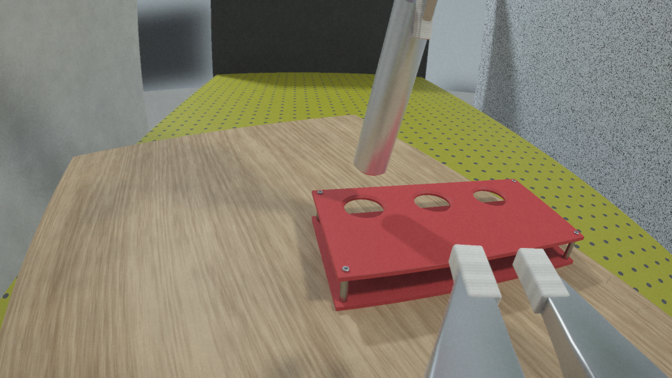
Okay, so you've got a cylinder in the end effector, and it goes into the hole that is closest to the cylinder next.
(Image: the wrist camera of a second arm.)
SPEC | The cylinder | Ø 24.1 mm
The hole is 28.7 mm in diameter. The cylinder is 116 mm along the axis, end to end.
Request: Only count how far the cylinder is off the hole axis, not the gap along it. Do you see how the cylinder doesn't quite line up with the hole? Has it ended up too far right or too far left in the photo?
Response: It's ended up too far right.

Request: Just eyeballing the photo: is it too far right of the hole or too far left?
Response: It's too far right.

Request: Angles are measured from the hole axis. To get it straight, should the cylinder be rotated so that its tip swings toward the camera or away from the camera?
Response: Toward the camera

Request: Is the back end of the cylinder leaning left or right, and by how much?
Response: Right, 10°

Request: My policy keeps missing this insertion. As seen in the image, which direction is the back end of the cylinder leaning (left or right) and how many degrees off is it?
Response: Right, 10 degrees

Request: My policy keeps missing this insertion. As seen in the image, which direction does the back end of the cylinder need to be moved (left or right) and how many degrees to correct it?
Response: Left, 10 degrees

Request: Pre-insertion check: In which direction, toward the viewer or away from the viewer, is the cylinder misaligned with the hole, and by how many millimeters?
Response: Away from the viewer, 6 mm

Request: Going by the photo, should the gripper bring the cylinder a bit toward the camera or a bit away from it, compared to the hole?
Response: A bit toward the camera, 6 mm.
